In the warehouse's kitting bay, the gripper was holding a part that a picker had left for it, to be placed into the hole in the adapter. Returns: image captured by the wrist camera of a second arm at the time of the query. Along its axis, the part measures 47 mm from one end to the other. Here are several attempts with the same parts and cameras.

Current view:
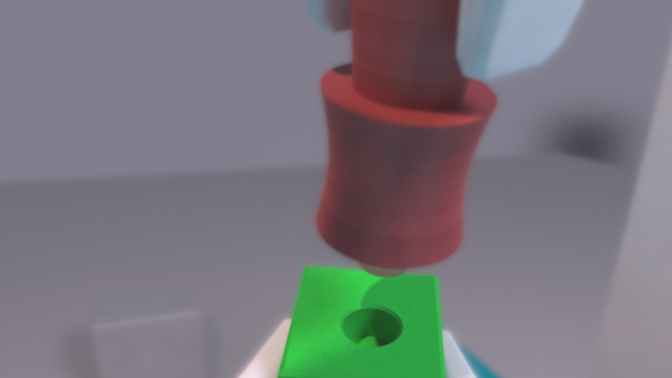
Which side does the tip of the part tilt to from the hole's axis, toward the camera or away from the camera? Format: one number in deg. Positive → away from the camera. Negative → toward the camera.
2
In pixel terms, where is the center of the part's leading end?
(383, 261)
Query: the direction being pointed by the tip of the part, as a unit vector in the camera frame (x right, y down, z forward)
[-0.07, 0.76, 0.65]

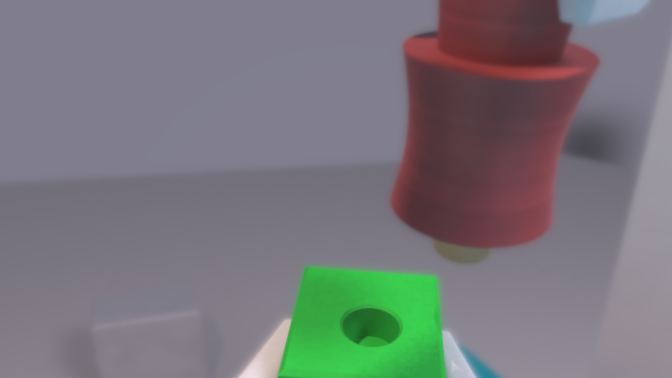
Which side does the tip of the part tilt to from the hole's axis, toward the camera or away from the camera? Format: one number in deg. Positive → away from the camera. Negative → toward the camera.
0
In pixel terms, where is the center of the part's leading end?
(461, 248)
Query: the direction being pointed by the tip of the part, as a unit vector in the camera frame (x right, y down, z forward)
[-0.03, 0.79, 0.61]

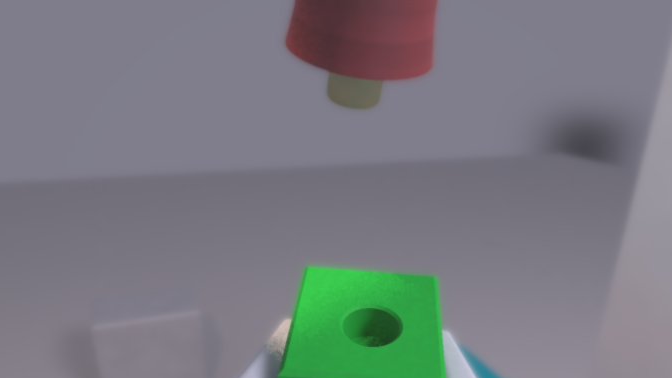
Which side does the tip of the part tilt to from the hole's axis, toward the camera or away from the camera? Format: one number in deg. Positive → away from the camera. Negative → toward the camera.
4
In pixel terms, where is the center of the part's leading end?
(352, 98)
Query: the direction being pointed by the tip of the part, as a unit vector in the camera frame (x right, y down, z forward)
[-0.14, 0.73, 0.67]

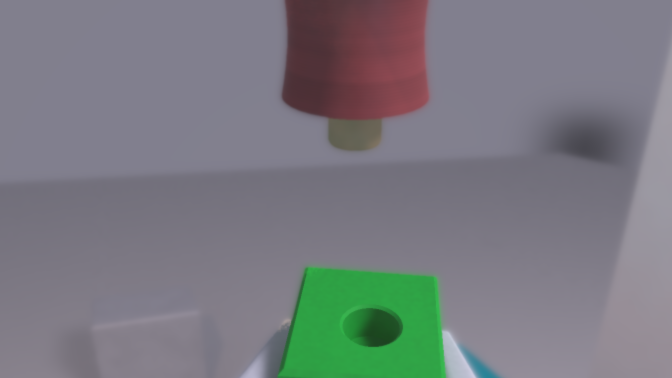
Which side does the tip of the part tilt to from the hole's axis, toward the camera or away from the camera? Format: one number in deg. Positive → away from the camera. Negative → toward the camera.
-1
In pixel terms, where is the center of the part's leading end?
(354, 141)
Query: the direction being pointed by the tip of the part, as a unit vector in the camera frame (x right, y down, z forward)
[-0.01, 0.80, 0.60]

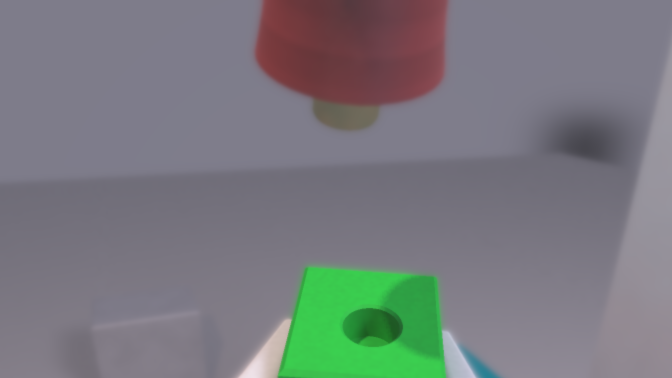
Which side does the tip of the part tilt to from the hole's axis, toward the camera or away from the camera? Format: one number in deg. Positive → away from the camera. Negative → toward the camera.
10
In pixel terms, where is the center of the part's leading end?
(345, 113)
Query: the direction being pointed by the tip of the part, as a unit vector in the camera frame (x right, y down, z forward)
[-0.09, 0.66, 0.74]

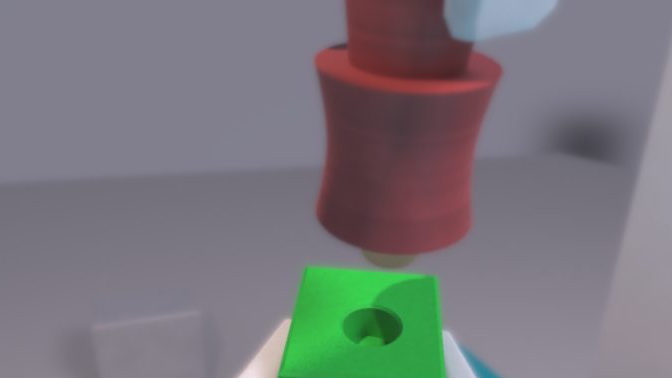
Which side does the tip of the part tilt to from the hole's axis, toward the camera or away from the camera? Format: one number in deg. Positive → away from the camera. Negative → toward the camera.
0
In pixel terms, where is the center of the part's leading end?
(389, 253)
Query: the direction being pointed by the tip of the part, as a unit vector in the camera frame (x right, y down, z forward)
[-0.03, 0.78, 0.62]

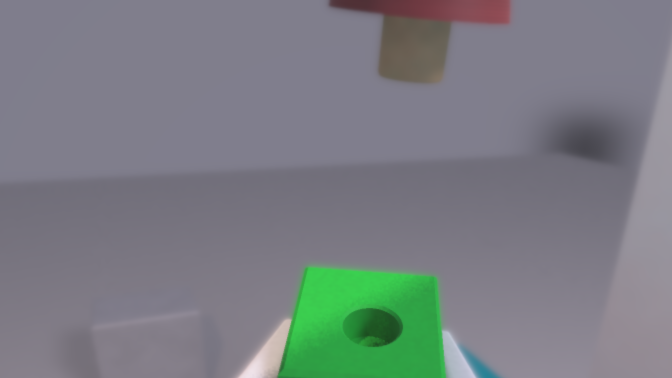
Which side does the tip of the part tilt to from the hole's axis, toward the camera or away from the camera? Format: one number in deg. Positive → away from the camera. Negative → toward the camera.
-8
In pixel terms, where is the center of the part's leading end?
(409, 78)
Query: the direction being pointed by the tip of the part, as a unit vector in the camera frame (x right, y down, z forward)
[-0.08, 0.86, 0.50]

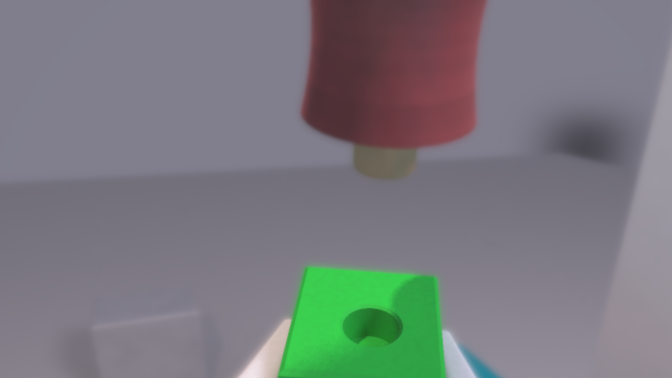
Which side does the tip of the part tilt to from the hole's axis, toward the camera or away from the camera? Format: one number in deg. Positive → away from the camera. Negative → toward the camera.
0
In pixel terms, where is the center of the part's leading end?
(383, 166)
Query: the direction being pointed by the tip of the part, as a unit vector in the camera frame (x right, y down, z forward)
[-0.03, 0.78, 0.62]
